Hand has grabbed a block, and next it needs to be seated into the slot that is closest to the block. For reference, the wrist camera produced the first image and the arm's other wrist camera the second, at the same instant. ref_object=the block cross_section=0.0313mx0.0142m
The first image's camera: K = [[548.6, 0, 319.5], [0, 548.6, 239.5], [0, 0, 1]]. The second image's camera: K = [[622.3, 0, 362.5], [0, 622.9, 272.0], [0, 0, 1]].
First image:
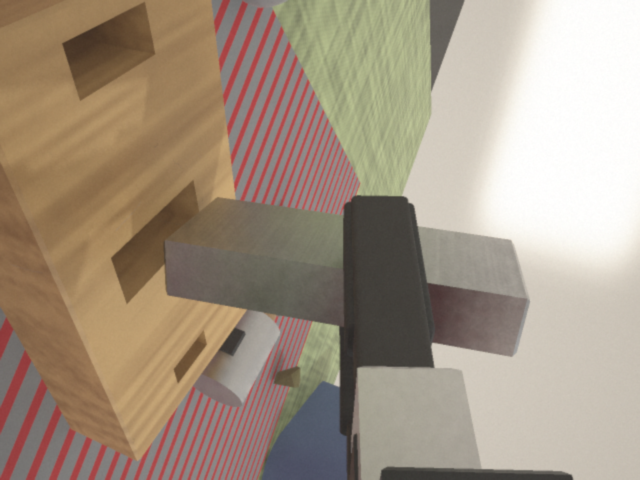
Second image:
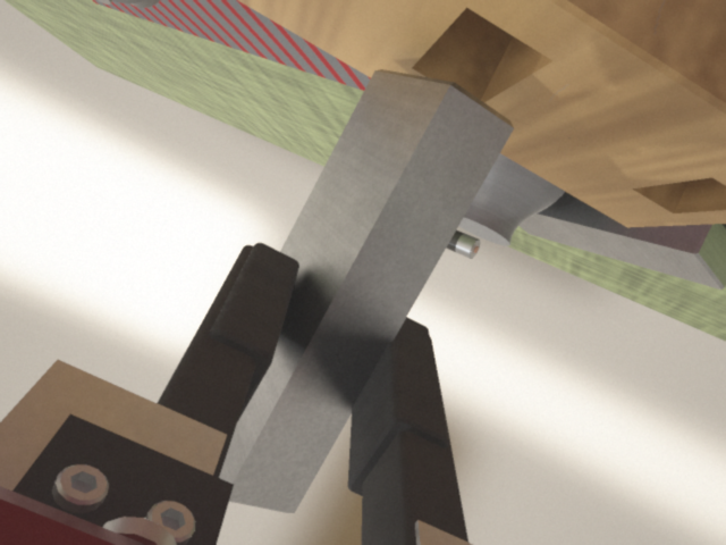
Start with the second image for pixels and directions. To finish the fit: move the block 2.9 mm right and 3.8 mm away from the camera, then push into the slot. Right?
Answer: No. That move goes the wrong way. Swing the block's back end 11° towards the camera, pivoting on its leading end. Turn it 18° counterclockwise, as seen from its back end. Move the block 2.9 mm right and 3.8 mm towards the camera. Then guide it straight in.

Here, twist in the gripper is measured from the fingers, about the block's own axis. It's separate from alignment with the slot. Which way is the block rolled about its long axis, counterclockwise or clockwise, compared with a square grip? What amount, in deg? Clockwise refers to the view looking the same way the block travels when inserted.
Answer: 18° clockwise
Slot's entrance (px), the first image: (161, 239)
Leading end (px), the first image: (191, 241)
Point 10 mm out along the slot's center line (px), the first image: (195, 250)
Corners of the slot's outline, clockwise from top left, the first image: (110, 257), (193, 179), (201, 224), (126, 304)
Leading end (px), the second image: (440, 92)
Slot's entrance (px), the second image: (472, 65)
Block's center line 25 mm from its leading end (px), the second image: (374, 214)
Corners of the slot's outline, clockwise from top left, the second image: (466, 7), (553, 61), (477, 107), (411, 68)
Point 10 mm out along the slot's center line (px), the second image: (447, 115)
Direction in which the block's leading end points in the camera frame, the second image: [0.48, -0.87, -0.15]
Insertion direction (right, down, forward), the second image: [0.45, -0.89, 0.04]
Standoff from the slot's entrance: 5.6 mm
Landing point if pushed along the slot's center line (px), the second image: (454, 65)
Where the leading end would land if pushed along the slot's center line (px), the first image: (172, 235)
